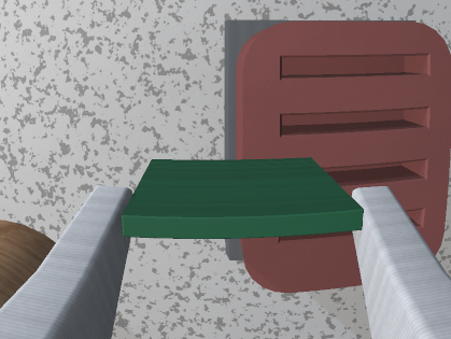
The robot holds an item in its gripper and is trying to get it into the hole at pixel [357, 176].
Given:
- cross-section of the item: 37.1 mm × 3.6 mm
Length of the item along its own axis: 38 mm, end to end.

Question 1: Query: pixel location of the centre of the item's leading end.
(232, 166)
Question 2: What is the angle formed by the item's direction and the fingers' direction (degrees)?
24
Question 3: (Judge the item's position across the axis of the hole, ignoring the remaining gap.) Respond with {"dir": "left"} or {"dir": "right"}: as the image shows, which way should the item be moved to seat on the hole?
{"dir": "right"}
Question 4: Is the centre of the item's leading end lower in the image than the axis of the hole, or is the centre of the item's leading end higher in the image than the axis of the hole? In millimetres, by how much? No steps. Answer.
4.6 mm higher
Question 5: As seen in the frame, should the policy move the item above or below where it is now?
Below
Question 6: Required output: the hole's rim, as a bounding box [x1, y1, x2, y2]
[281, 160, 426, 190]
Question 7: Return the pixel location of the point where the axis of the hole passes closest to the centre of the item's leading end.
(360, 178)
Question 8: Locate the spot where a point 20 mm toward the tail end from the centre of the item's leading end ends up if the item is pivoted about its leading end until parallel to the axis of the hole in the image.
(237, 192)
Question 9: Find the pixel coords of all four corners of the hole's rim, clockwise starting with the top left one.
(281, 171), (426, 160), (425, 178), (281, 190)
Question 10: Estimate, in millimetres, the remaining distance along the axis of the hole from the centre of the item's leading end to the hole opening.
2.4 mm
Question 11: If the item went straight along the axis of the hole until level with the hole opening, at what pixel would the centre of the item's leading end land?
(231, 164)
